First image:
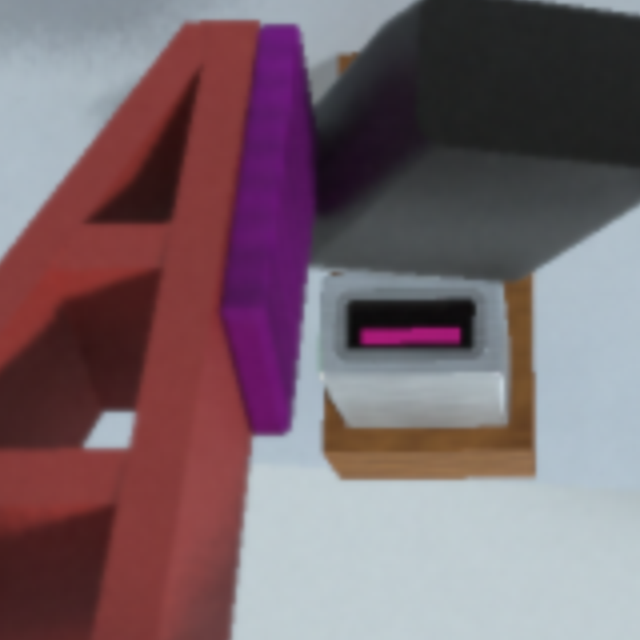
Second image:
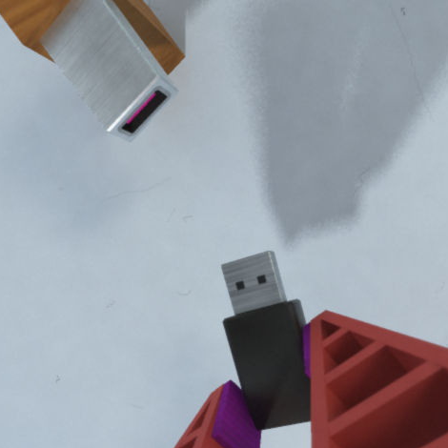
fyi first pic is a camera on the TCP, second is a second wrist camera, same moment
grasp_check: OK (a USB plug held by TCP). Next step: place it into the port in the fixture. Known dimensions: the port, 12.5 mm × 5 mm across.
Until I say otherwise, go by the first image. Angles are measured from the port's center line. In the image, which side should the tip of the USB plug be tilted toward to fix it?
Right
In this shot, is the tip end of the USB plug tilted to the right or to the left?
It's tilted to the left.
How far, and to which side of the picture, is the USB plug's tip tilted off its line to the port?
22° to the left
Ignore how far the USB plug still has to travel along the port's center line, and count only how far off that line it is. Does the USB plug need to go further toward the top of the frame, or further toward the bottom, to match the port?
Further toward the top
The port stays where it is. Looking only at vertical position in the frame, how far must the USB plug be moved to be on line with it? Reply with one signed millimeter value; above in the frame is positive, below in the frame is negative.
+4.2 mm
